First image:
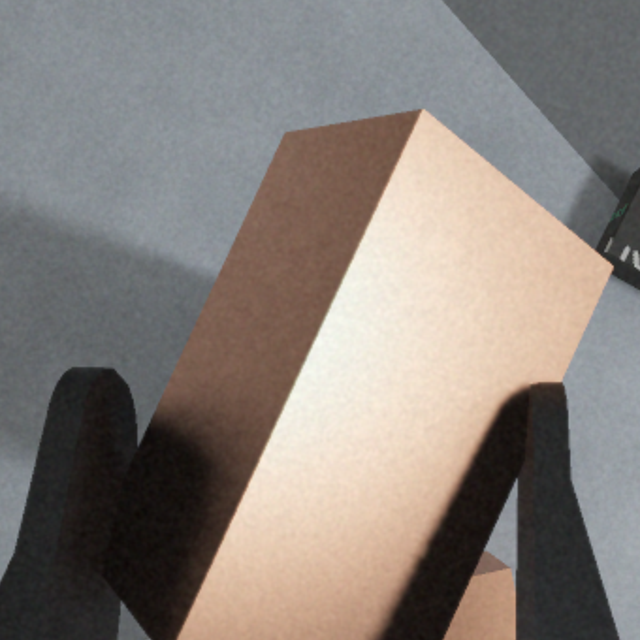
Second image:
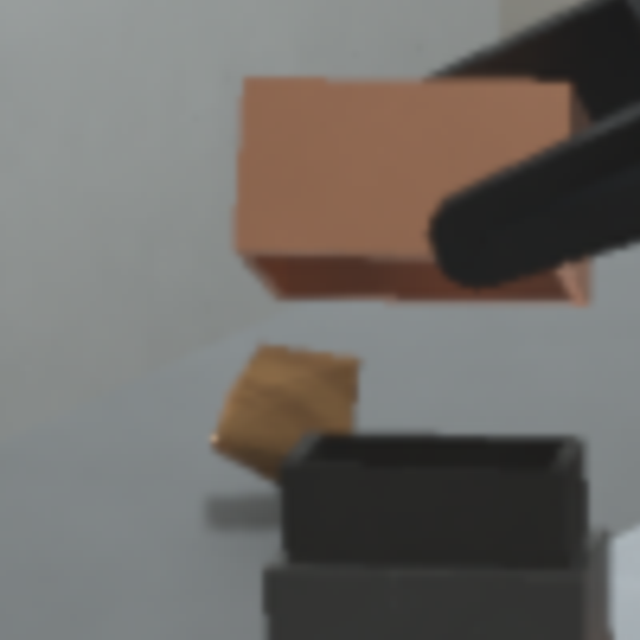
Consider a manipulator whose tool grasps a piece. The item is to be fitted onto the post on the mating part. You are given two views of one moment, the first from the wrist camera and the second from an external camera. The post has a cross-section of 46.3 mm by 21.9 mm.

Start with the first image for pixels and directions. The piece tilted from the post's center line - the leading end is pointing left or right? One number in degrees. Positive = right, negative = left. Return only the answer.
-27
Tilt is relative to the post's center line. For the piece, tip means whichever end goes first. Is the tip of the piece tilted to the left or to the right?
The tip is tilted to the left.
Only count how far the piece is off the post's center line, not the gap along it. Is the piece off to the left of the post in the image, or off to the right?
It's off to the right.
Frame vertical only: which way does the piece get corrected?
Toward the bottom
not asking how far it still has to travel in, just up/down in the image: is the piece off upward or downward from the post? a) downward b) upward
b
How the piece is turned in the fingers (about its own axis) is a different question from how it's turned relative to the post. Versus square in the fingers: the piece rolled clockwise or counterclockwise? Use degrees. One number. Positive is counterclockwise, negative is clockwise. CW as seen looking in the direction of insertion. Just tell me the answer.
-28
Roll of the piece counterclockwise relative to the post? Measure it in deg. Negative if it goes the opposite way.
-1
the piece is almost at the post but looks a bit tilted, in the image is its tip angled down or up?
its tip is angled up.
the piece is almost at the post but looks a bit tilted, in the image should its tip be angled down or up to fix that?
its tip should be angled down.
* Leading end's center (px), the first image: (287, 392)
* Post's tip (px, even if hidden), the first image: (266, 404)
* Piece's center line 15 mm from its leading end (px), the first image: (346, 415)
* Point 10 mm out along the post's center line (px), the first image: (262, 402)
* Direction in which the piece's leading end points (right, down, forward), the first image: [-0.56, -0.24, 0.79]
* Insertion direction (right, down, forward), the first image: [-0.13, -0.05, 0.99]
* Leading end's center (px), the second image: (415, 279)
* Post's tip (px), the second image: (434, 451)
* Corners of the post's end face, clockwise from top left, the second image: (307, 430), (585, 437), (565, 472), (278, 465)
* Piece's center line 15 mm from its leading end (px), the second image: (420, 189)
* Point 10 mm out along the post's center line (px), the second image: (431, 391)
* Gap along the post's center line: 28 mm
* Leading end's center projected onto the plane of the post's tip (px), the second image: (423, 445)
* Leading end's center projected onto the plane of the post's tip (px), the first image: (294, 399)
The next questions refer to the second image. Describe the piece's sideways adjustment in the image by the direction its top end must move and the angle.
Left, 5°
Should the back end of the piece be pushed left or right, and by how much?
Left, 5°
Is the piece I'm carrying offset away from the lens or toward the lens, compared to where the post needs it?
It's offset away from the lens.
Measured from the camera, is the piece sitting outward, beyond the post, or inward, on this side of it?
Outward
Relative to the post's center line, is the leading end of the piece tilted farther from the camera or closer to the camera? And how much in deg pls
29° closer
